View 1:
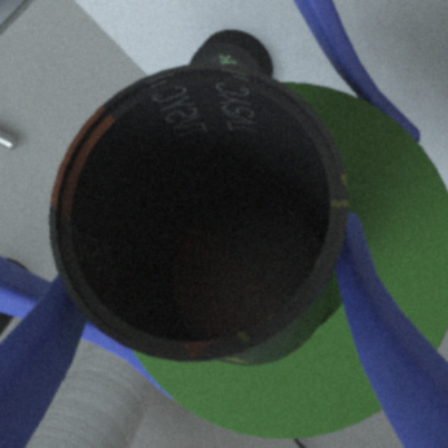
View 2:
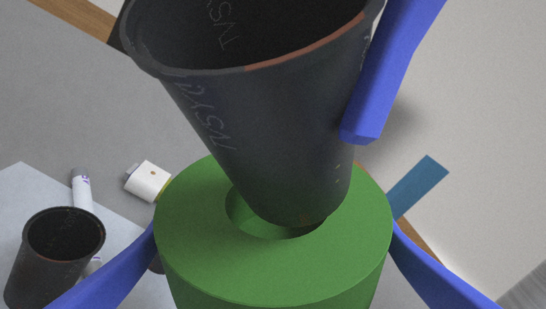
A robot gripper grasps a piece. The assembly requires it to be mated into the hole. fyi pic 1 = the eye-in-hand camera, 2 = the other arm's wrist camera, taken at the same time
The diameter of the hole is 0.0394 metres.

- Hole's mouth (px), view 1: [275, 258]
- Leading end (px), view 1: [248, 276]
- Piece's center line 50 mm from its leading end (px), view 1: [208, 217]
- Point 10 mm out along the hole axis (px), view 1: [279, 268]
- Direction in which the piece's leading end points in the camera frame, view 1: [0.14, 0.45, 0.88]
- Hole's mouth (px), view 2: [277, 199]
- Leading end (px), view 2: [294, 174]
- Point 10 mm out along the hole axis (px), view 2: [277, 177]
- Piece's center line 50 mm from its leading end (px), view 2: [261, 44]
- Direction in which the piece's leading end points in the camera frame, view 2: [0.18, 0.56, 0.81]
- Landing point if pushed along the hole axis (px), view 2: [292, 207]
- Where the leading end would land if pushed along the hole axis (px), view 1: [246, 261]
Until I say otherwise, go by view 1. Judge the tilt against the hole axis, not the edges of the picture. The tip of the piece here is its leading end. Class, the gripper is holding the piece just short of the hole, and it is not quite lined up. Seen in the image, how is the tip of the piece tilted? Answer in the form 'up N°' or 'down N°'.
down 24.3°
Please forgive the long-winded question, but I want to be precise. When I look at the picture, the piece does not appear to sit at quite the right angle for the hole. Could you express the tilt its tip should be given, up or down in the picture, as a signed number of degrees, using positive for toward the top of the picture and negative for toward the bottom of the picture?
+24.3°
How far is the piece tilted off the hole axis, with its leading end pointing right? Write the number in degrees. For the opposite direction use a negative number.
9.4
